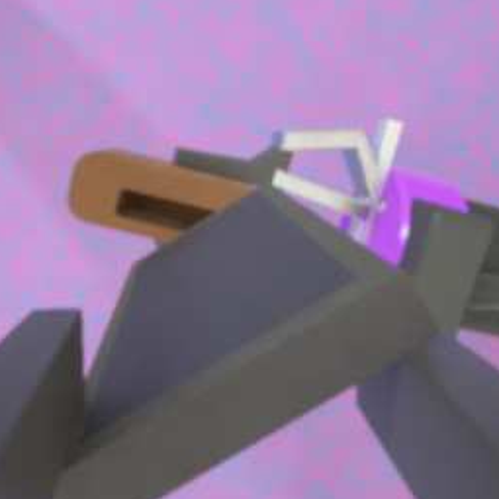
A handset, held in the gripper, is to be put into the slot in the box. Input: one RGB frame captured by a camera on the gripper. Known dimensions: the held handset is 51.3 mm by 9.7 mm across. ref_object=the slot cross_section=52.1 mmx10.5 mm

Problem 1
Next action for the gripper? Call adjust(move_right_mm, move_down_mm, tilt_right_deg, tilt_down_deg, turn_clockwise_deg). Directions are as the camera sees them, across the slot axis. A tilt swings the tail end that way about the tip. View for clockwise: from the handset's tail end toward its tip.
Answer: adjust(-6.4, -1.5, 0, -1, 46)

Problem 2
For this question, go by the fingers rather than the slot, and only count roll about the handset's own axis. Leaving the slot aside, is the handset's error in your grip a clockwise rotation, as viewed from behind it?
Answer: No

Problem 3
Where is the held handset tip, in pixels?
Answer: (206, 235)

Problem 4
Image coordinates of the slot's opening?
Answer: (187, 218)

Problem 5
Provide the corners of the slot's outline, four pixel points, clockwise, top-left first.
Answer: (120, 187), (259, 221), (252, 249), (113, 215)

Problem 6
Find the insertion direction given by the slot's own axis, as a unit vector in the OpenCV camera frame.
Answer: [-0.03, -0.15, 0.99]

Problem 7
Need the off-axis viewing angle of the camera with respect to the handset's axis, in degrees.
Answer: 10°

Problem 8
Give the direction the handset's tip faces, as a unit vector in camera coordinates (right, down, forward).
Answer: [-0.04, -0.16, 0.99]

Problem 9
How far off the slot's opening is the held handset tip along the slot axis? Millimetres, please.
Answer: Unclear from nearly end-on: probably 21 to 44 mm. A side view would settle it.

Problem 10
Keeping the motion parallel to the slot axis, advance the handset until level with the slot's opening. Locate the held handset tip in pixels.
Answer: (204, 222)
